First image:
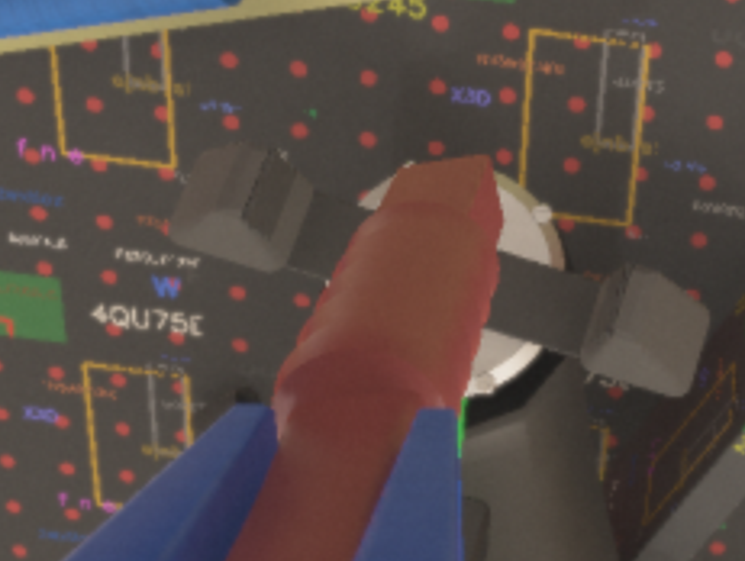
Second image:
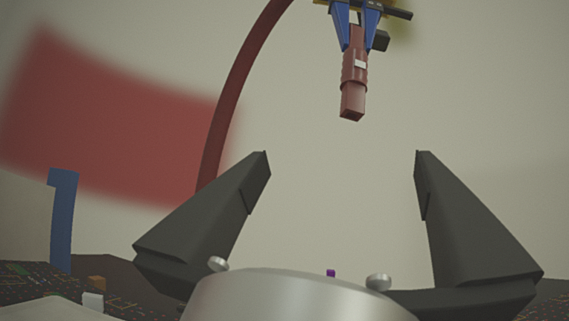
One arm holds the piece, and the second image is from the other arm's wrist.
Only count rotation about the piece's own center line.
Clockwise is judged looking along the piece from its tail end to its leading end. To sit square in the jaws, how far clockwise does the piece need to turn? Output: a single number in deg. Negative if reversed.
9

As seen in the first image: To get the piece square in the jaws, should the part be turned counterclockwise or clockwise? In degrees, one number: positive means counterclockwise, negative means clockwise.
-9
